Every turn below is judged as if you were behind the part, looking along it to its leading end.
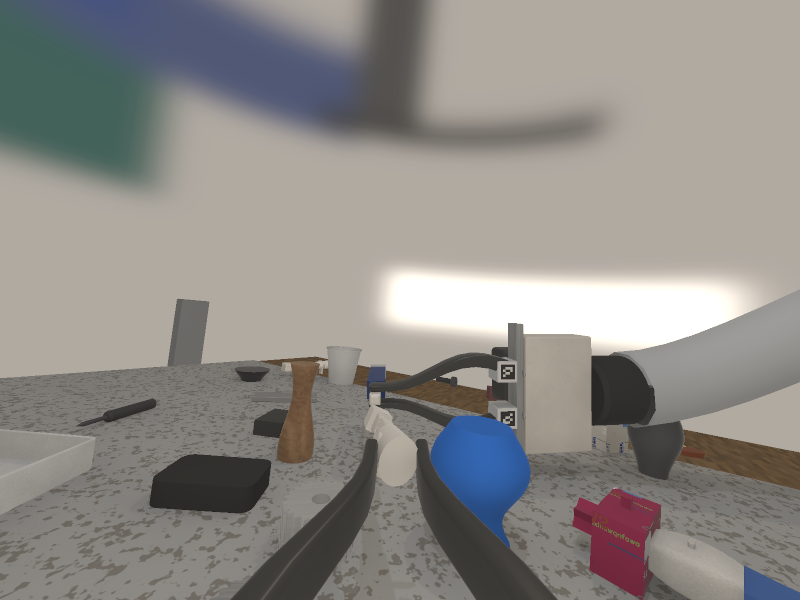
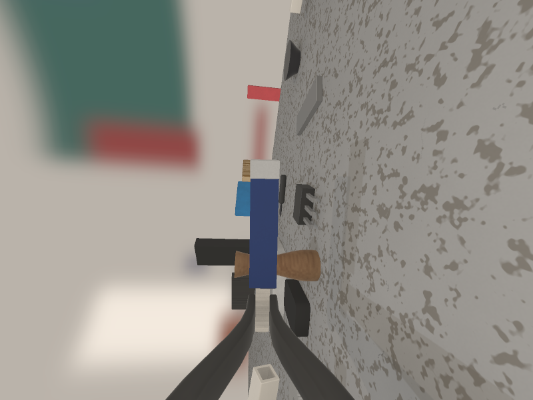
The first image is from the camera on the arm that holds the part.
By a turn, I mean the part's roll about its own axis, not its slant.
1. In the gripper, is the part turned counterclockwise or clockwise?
clockwise
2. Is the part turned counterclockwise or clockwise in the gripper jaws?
clockwise
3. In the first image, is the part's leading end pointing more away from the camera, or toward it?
away
